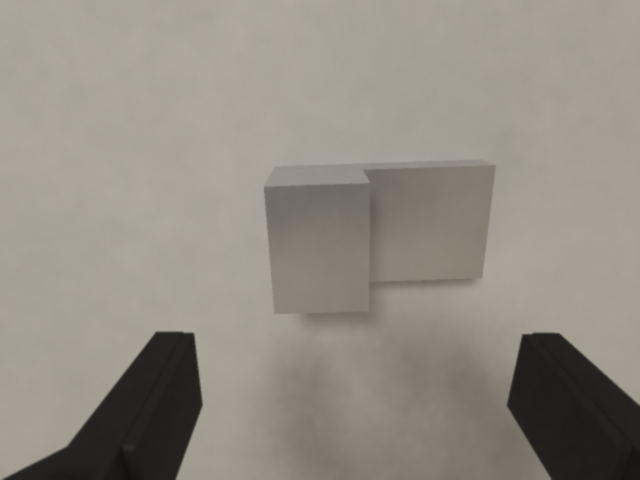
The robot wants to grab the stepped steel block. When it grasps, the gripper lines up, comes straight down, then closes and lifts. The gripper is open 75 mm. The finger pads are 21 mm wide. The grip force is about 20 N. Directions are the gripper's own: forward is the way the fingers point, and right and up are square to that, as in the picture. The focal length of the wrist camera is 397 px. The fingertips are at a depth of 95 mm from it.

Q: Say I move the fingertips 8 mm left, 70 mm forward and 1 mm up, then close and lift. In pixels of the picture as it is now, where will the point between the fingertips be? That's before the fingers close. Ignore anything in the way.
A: (320, 253)

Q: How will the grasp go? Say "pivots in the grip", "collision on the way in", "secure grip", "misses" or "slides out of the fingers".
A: secure grip

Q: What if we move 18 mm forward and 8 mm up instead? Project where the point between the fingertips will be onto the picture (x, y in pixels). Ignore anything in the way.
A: (352, 302)

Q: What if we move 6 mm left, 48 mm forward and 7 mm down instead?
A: (327, 296)

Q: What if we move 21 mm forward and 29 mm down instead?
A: (346, 403)

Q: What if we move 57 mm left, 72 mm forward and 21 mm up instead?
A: (194, 203)

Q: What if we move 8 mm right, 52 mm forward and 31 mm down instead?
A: (362, 347)

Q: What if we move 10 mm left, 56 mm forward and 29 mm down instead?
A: (315, 337)

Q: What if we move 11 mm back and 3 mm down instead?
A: (361, 415)

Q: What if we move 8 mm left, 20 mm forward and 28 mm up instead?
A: (322, 231)
